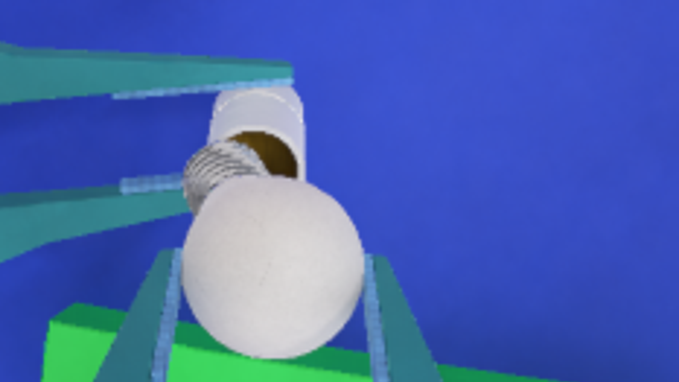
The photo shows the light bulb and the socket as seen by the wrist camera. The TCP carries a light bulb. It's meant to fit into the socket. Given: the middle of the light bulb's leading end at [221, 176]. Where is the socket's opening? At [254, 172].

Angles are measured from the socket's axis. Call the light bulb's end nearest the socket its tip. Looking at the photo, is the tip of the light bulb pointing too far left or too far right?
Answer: It's pointing too far left.
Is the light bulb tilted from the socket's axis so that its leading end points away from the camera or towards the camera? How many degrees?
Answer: 0°
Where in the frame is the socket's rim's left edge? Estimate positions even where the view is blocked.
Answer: [209, 167]
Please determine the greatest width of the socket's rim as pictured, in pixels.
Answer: 89 px
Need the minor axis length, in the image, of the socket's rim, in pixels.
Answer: 81 px
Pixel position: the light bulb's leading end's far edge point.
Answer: [217, 210]
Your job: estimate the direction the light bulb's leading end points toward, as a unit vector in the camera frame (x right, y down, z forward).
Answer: [-0.32, -0.42, 0.85]
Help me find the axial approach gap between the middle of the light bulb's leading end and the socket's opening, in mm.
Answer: 2.4 mm
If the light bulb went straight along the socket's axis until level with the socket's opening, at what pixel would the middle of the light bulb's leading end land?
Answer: [221, 171]
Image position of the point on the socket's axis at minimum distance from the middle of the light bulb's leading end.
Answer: [253, 177]
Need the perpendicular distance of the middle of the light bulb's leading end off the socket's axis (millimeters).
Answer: 6.6 mm
